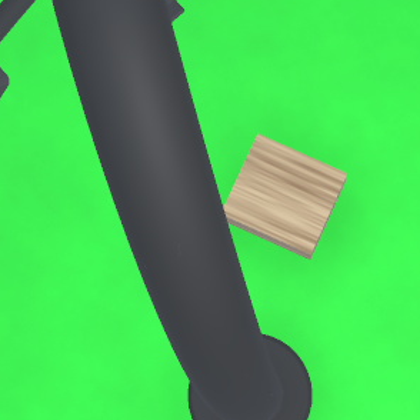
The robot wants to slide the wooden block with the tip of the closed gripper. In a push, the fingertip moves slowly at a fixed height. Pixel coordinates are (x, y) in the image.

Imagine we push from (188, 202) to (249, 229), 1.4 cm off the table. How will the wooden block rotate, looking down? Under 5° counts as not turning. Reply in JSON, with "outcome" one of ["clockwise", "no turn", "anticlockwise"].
{"outcome": "anticlockwise"}
